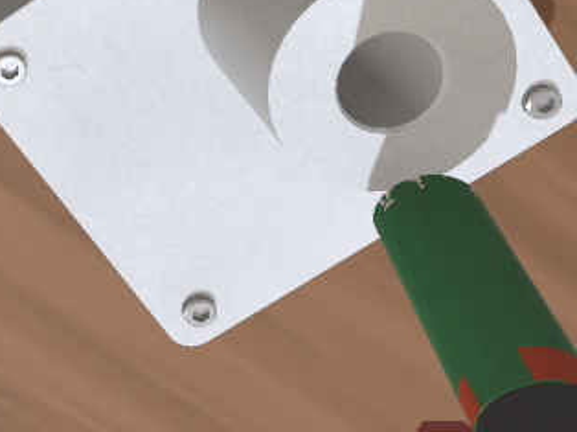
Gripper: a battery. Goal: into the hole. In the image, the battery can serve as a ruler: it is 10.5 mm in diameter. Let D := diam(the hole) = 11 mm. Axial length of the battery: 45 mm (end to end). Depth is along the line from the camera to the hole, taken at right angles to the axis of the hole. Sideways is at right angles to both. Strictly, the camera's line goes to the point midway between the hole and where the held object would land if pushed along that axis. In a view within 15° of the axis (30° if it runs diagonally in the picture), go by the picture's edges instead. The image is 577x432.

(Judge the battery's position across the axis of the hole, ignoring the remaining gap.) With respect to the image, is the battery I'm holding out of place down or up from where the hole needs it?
down
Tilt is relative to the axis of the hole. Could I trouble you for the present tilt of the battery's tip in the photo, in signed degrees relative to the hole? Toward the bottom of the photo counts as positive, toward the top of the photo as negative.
-12°
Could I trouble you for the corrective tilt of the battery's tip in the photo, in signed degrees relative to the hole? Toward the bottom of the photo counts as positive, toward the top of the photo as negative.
+12°
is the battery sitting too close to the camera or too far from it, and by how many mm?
too far from the camera, 11.8 mm
